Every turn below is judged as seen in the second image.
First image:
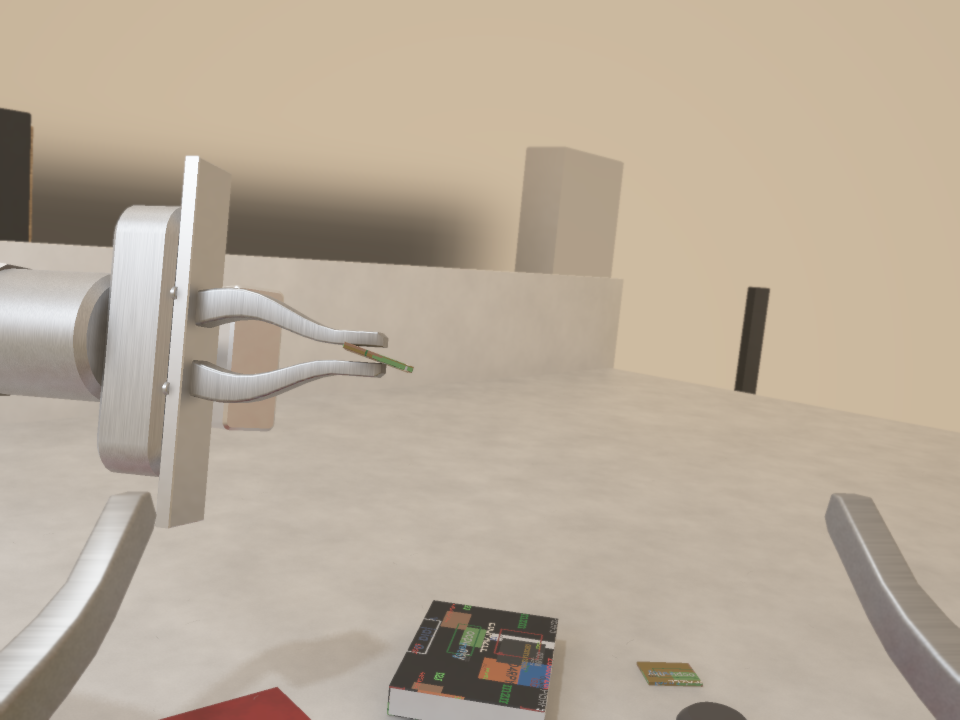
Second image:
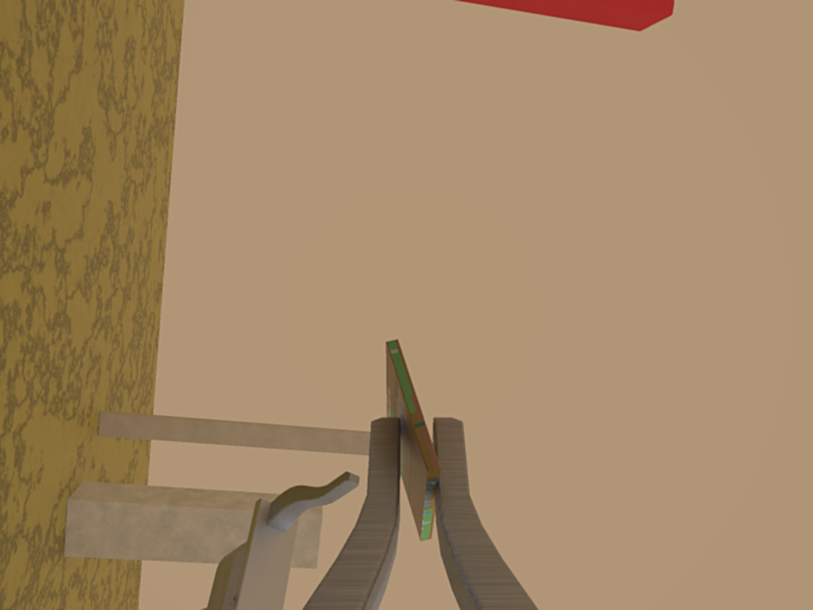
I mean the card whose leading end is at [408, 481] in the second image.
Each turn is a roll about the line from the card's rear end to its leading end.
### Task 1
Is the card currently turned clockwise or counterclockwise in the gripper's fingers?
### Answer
Counterclockwise
